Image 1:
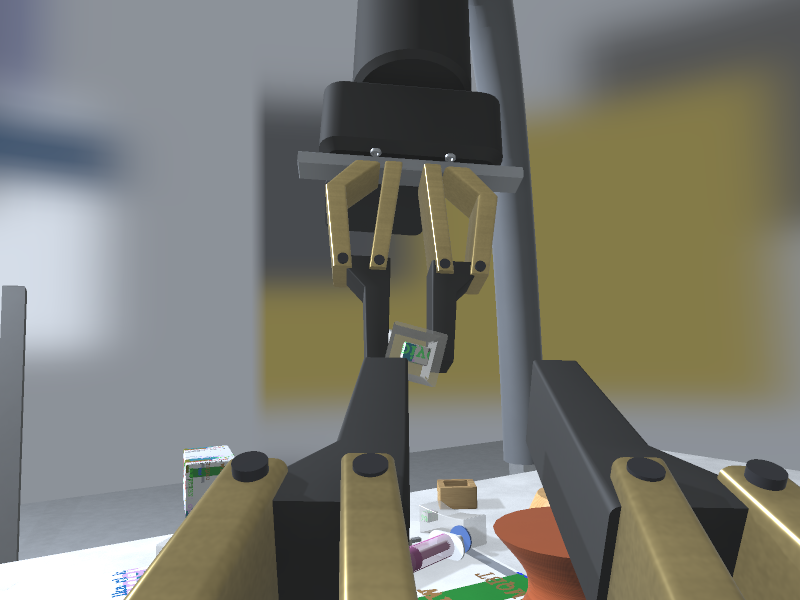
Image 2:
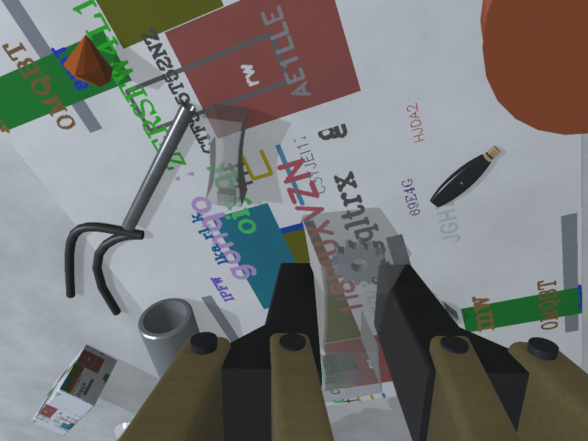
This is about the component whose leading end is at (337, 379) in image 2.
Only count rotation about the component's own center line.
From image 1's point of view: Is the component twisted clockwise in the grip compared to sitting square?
Yes
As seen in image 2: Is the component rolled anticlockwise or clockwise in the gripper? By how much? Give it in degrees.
Anticlockwise, 12 degrees
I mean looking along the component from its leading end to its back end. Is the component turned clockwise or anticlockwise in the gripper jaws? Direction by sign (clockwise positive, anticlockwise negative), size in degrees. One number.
12
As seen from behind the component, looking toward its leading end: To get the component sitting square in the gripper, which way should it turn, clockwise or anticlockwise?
Clockwise
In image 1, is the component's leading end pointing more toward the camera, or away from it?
Toward
